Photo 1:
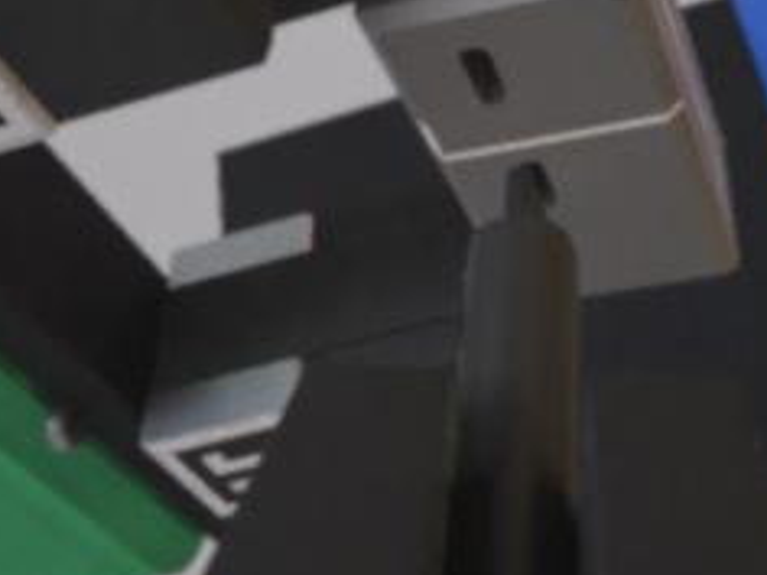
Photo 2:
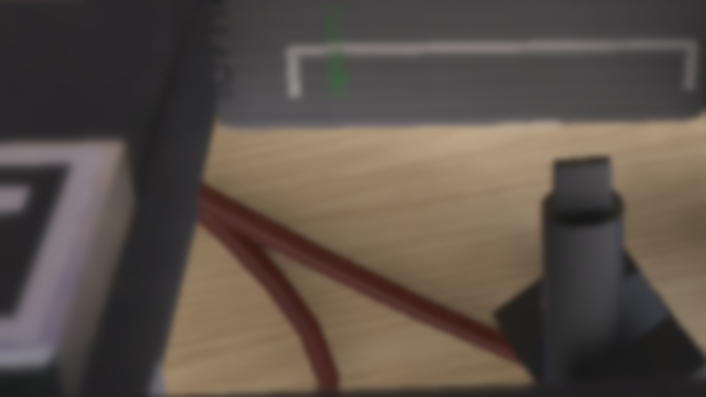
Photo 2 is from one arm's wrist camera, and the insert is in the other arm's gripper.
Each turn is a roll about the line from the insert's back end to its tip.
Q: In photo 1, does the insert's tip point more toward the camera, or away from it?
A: Away
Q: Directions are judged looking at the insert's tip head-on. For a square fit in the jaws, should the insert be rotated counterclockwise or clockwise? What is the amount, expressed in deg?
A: Counterclockwise, 16°
